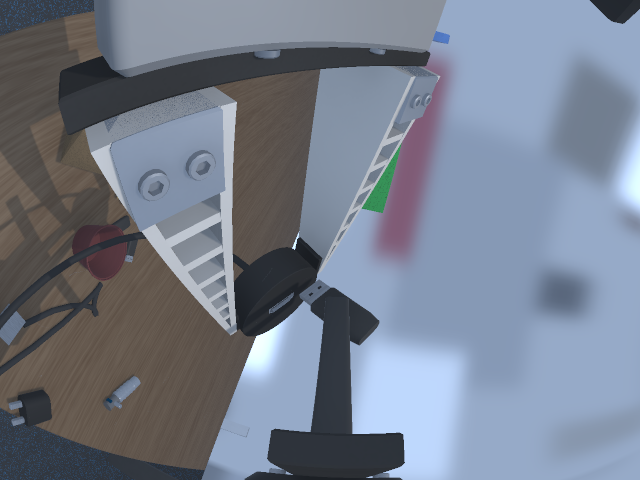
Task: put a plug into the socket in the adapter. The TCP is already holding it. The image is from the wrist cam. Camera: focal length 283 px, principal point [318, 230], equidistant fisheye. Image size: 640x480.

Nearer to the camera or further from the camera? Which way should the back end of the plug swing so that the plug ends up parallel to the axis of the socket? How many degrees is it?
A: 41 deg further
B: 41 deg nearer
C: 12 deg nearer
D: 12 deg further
D
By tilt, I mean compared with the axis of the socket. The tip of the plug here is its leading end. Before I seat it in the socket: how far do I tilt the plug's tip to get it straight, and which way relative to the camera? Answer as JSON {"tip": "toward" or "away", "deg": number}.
{"tip": "toward", "deg": 12}
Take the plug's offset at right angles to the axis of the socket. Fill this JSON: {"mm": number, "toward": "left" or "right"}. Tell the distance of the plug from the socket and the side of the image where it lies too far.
{"mm": 15.5, "toward": "right"}
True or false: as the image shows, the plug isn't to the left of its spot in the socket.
True
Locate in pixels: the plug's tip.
[309, 289]
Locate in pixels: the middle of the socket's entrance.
[281, 303]
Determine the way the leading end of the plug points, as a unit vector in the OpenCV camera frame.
[-0.71, -0.42, 0.56]
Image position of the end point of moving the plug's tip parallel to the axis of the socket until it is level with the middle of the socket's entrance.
[304, 284]
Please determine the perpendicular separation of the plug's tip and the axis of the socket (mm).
15.7 mm
